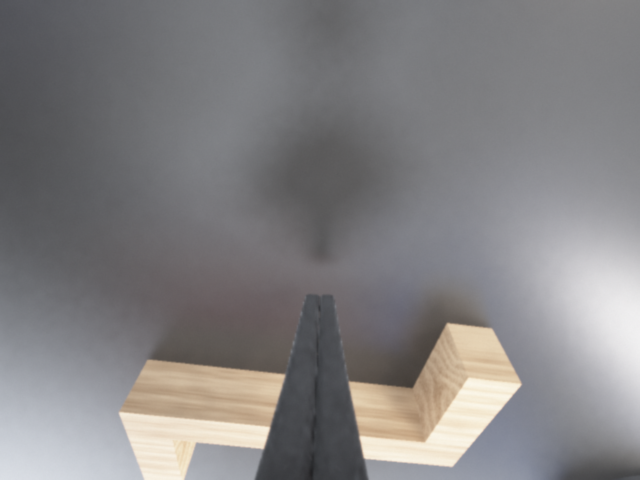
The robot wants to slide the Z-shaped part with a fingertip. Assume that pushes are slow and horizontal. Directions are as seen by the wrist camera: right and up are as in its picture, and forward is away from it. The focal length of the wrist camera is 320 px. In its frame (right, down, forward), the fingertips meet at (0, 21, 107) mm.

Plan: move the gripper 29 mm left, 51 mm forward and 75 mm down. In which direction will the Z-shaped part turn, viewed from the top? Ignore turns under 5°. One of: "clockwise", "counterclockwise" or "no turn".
counterclockwise

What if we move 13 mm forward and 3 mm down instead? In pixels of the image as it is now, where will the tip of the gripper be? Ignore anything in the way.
(319, 304)
